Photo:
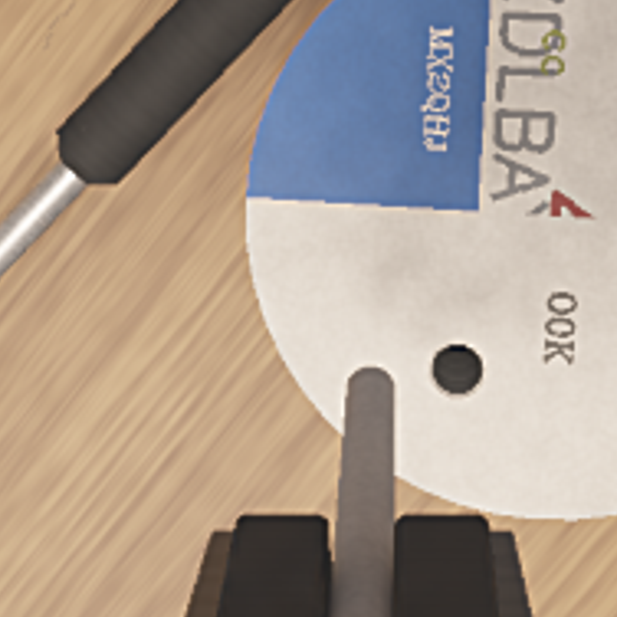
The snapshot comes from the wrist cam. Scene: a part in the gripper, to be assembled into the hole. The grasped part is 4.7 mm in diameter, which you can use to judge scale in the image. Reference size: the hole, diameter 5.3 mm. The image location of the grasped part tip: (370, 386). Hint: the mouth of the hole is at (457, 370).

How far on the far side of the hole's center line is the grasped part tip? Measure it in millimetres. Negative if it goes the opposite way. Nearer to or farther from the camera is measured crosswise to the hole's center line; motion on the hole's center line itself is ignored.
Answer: 0
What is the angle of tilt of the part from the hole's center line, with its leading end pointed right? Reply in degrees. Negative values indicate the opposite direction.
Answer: -4
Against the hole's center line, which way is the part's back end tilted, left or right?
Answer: right
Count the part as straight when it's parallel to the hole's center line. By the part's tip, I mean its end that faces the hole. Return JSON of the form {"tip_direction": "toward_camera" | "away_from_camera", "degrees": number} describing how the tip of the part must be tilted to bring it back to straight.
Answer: {"tip_direction": "away_from_camera", "degrees": 7}
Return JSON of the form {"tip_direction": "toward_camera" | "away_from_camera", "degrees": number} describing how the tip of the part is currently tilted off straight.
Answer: {"tip_direction": "toward_camera", "degrees": 7}
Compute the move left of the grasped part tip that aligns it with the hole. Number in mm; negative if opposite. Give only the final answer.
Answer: -8
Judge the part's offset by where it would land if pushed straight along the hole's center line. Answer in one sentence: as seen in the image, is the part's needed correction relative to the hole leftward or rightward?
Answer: Its needed correction is rightward.
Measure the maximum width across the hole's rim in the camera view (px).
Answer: 52 px
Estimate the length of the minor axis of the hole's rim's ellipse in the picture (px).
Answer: 50 px
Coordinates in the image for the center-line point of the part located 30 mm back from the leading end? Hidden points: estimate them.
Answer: (364, 547)
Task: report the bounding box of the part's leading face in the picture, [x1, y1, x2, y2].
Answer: [352, 369, 389, 403]
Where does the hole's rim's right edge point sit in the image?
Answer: (483, 374)
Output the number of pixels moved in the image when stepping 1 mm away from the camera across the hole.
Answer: 9.6
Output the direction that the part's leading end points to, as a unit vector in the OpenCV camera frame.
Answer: [0.00, -0.28, 0.96]
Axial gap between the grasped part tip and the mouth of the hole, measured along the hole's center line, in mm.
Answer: 11 mm
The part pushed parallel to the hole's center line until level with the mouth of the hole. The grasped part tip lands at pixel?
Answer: (379, 353)
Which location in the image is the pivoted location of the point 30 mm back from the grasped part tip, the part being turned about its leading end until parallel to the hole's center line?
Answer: (341, 501)
